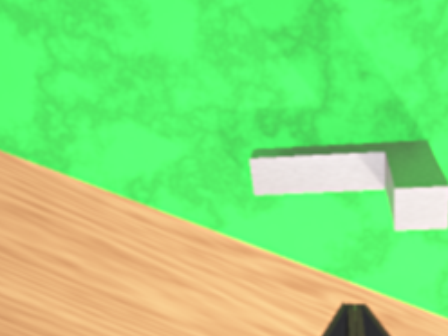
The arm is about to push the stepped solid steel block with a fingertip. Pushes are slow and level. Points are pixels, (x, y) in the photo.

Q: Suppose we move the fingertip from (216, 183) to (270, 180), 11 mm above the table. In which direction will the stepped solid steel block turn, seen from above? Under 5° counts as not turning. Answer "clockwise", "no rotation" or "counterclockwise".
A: no rotation
